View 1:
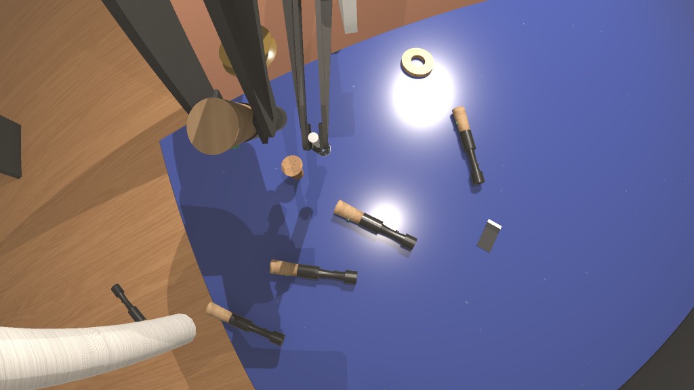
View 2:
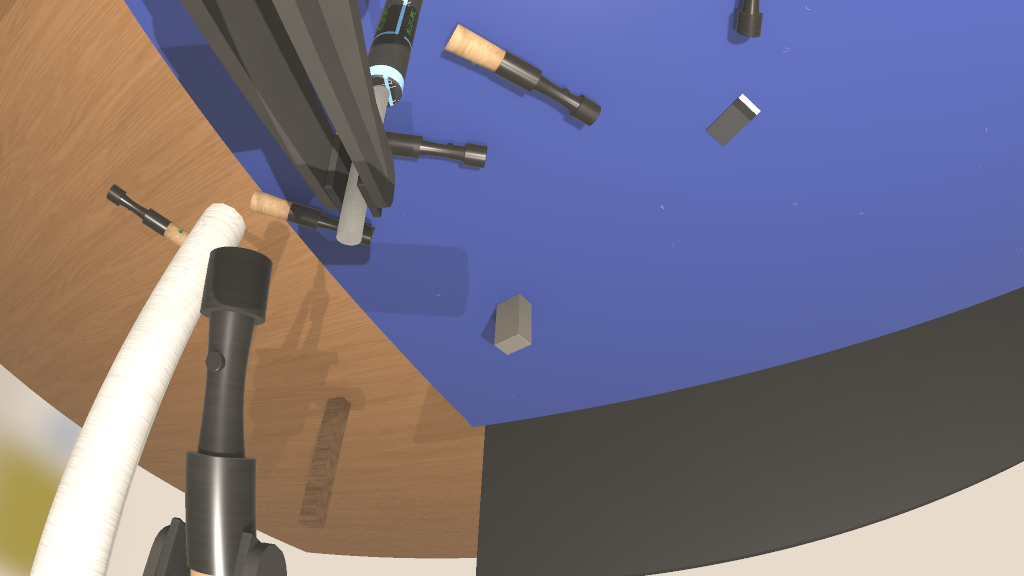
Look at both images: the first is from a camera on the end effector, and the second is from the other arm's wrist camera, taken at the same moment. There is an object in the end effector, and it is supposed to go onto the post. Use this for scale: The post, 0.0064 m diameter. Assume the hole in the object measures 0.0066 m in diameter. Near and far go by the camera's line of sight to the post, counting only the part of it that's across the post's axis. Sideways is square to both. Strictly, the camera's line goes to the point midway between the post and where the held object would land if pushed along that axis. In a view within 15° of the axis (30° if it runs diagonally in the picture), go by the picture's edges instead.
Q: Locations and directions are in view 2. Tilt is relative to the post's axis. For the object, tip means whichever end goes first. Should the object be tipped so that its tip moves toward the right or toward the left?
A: Its tip should move toward the right.

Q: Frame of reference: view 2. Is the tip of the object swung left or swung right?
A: It's swung left.

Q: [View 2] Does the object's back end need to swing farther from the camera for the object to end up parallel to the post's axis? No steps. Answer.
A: no

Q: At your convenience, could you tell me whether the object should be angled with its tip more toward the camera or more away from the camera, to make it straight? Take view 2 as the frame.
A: Away

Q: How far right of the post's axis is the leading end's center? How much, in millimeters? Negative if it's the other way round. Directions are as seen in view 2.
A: -24.4
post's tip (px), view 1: (313, 137)
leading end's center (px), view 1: (274, 118)
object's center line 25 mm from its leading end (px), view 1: (265, 119)
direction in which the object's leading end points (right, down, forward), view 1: [-0.02, -0.24, 0.97]
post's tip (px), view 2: (348, 238)
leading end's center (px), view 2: (241, 258)
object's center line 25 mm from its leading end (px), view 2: (226, 368)
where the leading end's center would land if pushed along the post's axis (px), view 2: (253, 215)
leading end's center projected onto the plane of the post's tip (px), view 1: (278, 121)

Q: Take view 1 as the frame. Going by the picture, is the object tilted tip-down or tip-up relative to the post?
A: tip-up

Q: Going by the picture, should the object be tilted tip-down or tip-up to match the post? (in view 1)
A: tip-down
